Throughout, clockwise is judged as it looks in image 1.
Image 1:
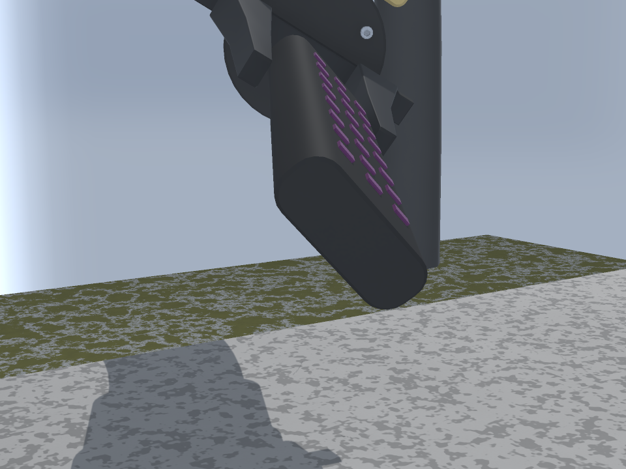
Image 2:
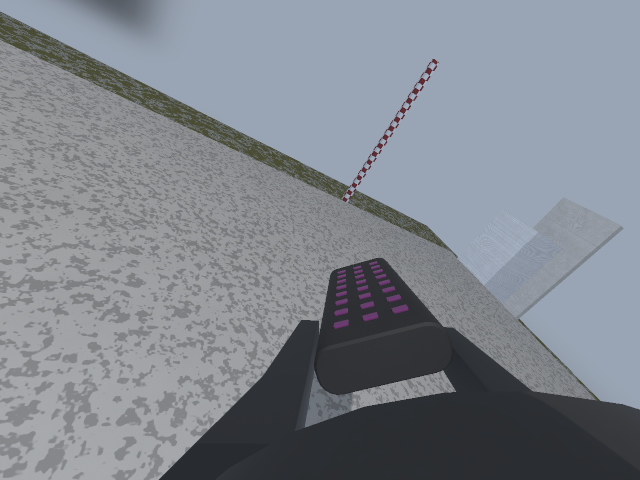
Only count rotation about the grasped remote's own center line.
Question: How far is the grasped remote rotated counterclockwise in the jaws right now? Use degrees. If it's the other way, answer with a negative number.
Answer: -17.9
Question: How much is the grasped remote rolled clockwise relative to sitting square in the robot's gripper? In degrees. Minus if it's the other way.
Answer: +17.9
